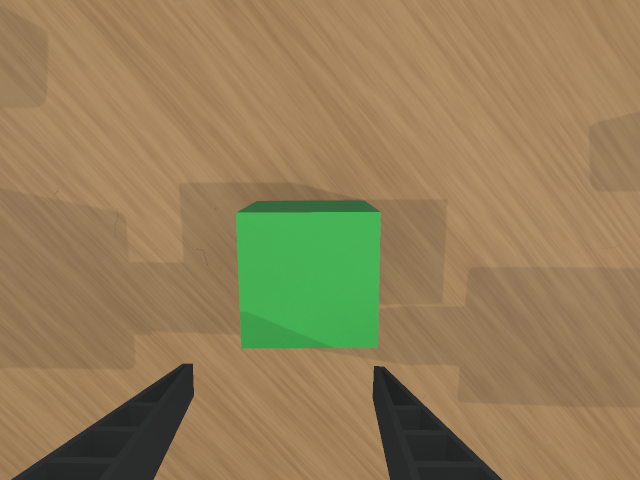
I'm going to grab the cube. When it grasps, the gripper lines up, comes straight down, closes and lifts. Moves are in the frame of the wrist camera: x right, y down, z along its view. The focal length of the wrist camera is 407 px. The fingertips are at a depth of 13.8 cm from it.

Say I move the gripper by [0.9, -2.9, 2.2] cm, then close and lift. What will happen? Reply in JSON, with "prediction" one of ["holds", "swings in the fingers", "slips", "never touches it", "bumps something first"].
{"prediction": "holds"}

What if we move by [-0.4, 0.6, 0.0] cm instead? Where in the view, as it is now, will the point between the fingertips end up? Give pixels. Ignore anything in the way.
[272, 397]

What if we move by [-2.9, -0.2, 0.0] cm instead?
[198, 374]

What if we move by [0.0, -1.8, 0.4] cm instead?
[284, 324]

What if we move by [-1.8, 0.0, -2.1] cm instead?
[216, 405]

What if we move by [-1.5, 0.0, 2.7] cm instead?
[253, 357]

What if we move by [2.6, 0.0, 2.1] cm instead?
[354, 362]

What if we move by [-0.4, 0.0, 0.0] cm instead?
[271, 380]
